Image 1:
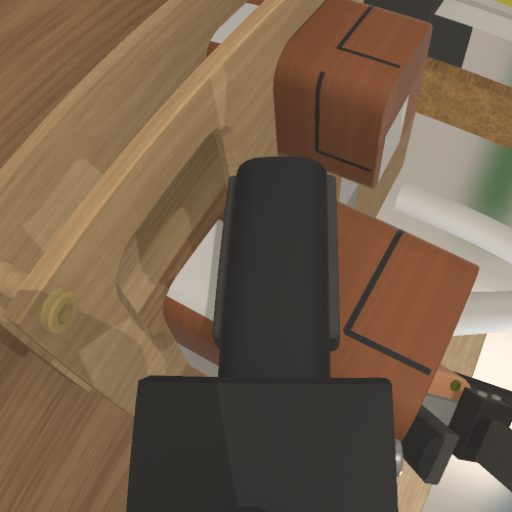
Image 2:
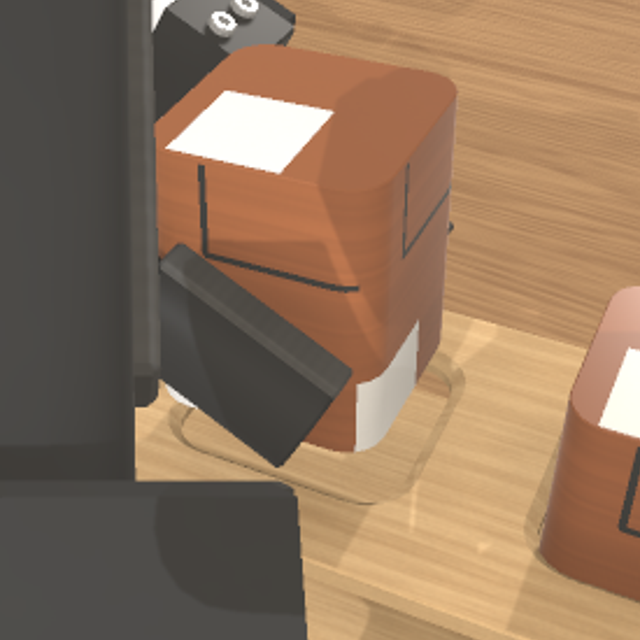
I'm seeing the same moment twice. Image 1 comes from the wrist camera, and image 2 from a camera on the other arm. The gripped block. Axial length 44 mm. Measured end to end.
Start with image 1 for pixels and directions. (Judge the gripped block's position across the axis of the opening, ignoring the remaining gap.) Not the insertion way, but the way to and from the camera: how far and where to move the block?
1 mm closer to the camera
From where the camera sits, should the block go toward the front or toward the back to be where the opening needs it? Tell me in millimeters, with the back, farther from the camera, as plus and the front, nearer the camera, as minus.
-1 mm
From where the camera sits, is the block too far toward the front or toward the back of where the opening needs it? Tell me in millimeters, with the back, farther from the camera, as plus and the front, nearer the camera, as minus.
+1 mm
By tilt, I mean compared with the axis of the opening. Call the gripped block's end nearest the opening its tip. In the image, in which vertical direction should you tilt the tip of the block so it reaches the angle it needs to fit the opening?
Down
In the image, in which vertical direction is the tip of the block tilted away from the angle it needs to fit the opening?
Up
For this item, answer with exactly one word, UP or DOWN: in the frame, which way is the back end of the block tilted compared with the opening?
DOWN
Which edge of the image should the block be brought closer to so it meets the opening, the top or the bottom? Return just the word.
top
